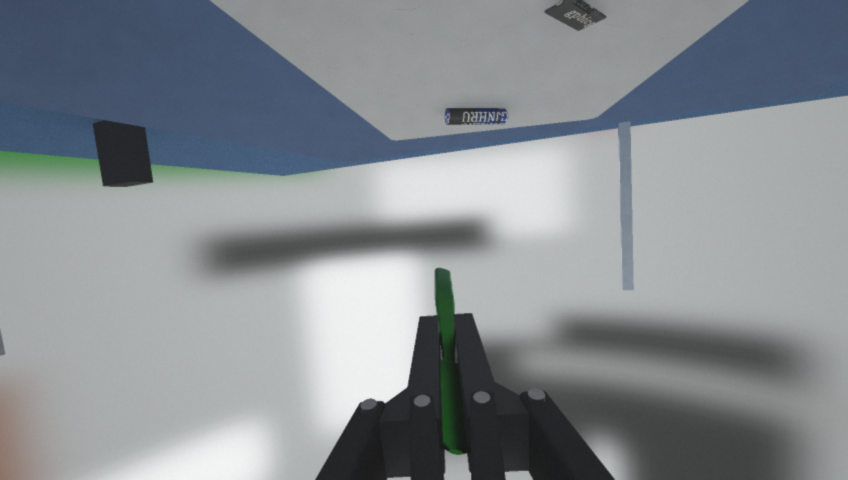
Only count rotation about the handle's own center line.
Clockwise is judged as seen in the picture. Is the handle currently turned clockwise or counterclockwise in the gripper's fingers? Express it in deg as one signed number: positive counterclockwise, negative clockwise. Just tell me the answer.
-19
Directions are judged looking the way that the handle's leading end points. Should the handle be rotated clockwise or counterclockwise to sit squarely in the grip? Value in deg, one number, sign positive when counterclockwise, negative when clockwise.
+19
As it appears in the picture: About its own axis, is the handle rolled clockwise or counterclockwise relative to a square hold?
Clockwise
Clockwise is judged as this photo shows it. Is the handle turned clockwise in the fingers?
Yes
